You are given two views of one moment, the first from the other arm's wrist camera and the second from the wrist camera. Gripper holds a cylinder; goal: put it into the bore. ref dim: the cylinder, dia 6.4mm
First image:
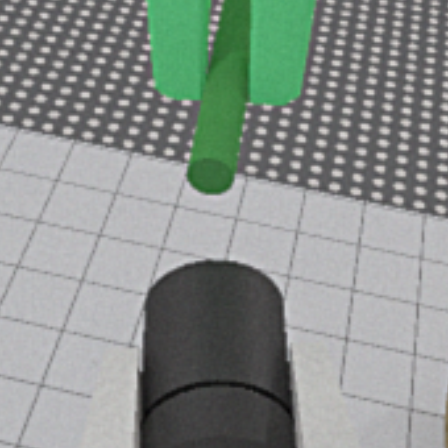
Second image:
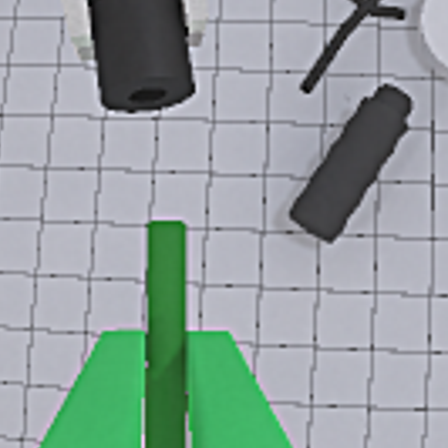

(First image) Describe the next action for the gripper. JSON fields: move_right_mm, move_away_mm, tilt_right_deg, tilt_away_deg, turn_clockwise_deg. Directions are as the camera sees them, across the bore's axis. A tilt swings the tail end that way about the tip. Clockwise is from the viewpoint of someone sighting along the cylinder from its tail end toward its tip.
{"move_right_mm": -0.1, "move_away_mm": 0.0, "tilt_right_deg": -8, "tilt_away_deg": -1, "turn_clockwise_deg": 0}
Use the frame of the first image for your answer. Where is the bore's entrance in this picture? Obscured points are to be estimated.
(213, 308)
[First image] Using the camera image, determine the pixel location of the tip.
(210, 177)
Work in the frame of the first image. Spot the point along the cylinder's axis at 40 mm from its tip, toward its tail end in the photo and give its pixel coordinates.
(242, 7)
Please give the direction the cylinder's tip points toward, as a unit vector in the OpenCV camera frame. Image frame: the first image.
[-0.12, 0.56, -0.82]
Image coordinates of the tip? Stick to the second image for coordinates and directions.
(166, 223)
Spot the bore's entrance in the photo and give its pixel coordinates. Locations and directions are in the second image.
(148, 95)
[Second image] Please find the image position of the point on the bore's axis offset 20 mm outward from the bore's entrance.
(164, 209)
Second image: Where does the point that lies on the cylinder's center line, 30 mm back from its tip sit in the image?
(165, 411)
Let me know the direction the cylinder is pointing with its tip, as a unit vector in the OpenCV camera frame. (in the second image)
[0.00, -0.98, 0.20]
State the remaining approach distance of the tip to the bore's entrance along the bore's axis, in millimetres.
22.3 mm
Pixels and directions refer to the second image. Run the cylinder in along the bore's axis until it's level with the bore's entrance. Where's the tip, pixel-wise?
(147, 95)
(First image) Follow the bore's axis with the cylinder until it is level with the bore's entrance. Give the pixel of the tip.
(214, 308)
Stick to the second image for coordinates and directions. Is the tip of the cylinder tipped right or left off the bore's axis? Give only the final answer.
right
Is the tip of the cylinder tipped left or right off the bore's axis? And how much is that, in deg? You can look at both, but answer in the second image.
right, 8 deg
